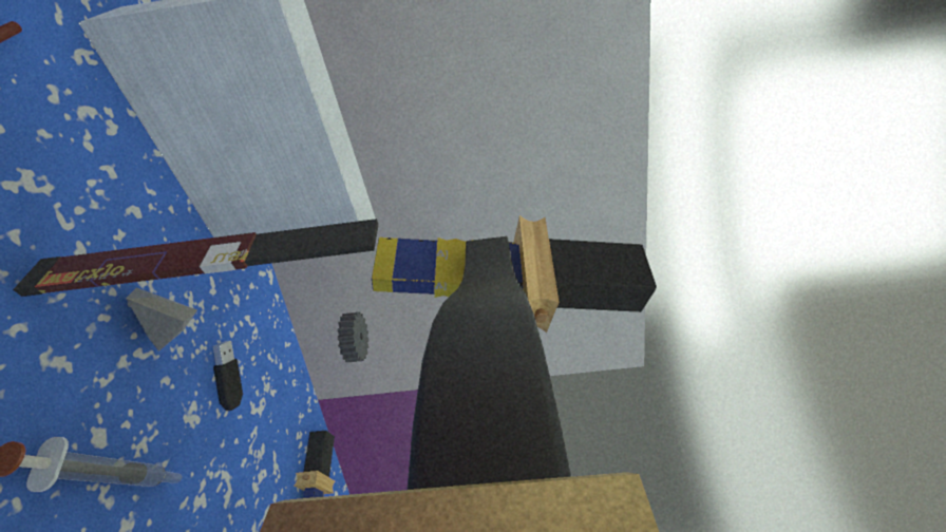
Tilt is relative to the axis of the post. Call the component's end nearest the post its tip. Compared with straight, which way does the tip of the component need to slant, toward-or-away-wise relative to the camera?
Away from the camera
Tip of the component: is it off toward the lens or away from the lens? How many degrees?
Toward the lens, 7°
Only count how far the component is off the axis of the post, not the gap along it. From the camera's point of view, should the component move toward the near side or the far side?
Toward the far side.
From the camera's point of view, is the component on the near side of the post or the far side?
The near side.
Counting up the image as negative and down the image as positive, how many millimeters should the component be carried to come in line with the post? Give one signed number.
-10 mm
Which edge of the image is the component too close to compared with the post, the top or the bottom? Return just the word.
bottom
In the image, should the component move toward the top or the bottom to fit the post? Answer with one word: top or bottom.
top
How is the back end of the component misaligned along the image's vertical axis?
Tilted down
